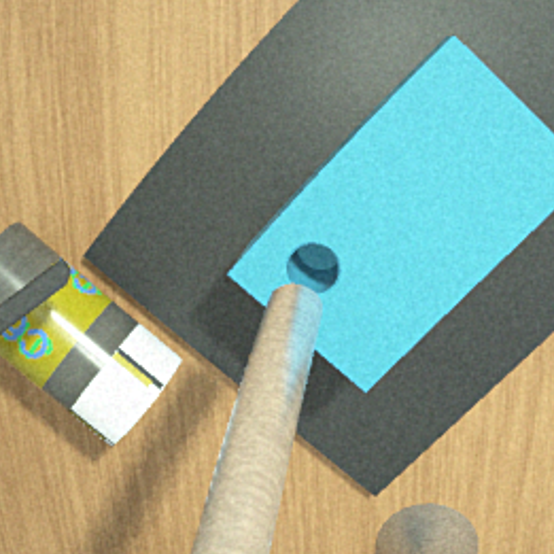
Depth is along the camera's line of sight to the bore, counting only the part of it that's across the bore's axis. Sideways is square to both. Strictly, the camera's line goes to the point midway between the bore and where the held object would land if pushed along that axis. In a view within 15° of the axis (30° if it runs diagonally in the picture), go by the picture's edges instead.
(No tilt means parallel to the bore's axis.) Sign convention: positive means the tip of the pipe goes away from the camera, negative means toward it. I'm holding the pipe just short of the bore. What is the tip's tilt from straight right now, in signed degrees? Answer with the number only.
-17

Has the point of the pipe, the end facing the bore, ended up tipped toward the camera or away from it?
Toward the camera

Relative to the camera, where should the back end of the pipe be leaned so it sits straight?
Toward the camera

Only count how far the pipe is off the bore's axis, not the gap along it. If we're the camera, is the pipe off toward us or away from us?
away from us

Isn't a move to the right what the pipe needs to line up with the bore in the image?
Yes
